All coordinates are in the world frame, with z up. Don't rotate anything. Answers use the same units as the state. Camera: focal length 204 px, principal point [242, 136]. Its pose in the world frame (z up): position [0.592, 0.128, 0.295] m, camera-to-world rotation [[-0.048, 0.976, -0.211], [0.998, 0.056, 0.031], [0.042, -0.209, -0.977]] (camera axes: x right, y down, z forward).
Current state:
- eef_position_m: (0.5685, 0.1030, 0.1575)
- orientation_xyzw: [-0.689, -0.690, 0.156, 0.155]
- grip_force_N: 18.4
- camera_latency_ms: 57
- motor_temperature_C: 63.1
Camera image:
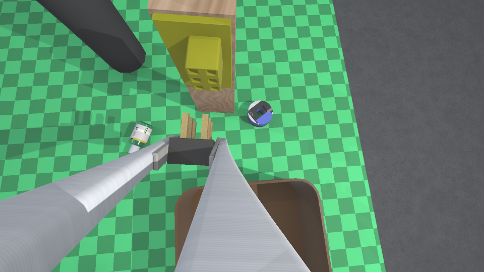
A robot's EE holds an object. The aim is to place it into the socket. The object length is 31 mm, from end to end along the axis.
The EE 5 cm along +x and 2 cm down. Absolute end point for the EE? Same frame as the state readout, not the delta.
(0.6185, 0.1030, 0.1375)
